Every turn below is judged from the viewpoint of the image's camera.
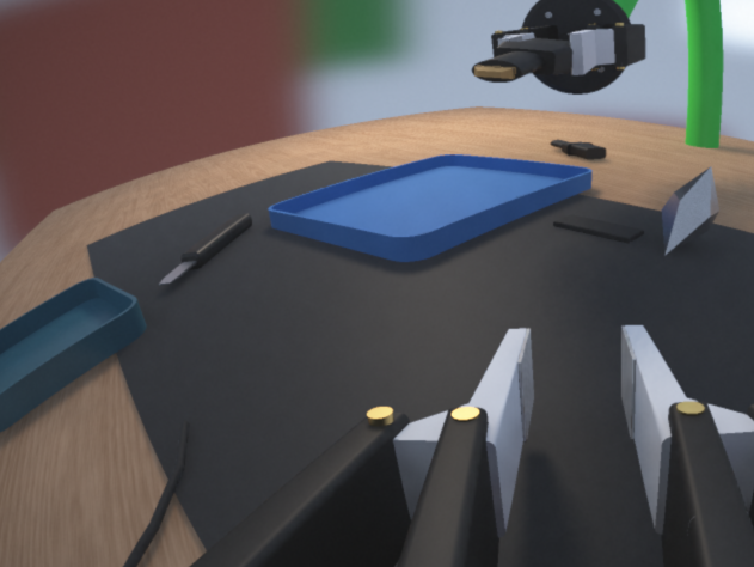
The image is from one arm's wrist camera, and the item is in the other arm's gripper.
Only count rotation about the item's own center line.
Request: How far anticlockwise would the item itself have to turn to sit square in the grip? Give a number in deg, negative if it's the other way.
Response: +9
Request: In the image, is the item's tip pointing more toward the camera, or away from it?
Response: toward
